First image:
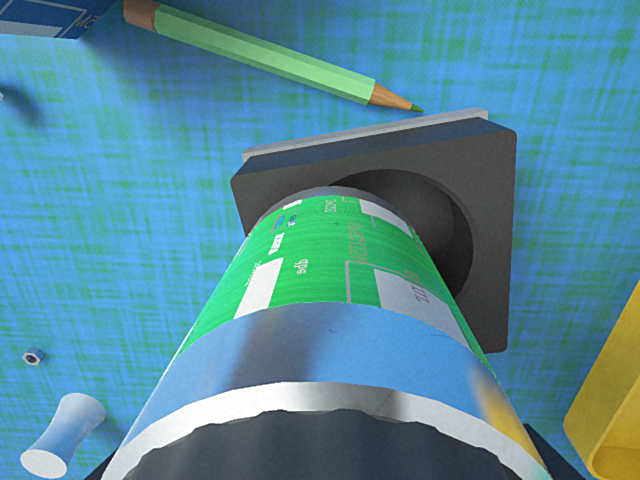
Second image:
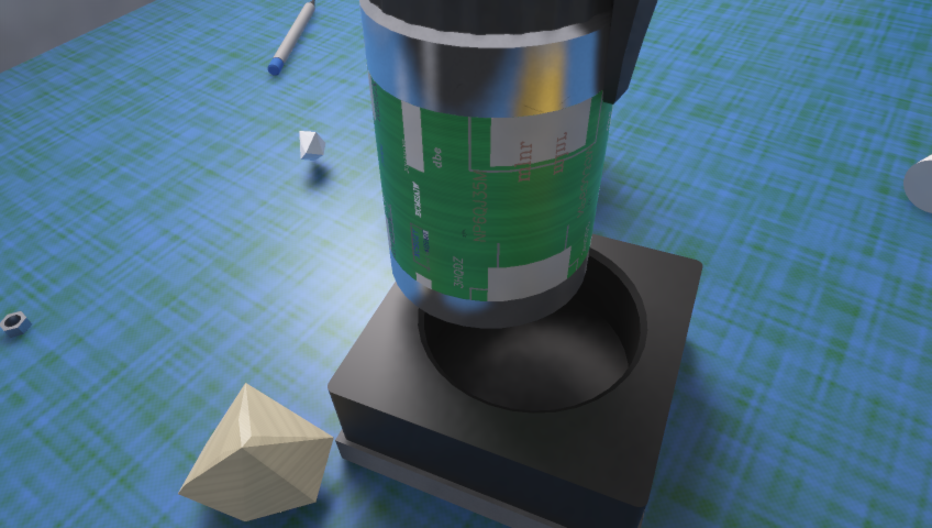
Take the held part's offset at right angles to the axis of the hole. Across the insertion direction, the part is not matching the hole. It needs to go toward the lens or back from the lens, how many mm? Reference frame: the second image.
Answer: Toward the lens, 12 mm.
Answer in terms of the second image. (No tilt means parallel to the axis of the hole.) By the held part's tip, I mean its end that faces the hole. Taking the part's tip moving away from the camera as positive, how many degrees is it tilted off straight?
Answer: -4°
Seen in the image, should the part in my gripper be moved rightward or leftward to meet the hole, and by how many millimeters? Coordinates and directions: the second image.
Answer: Rightward, 15 mm
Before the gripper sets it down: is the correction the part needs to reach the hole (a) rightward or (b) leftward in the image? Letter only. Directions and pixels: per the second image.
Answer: a
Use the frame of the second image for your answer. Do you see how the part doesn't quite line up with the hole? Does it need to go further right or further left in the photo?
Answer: It needs to go further right.
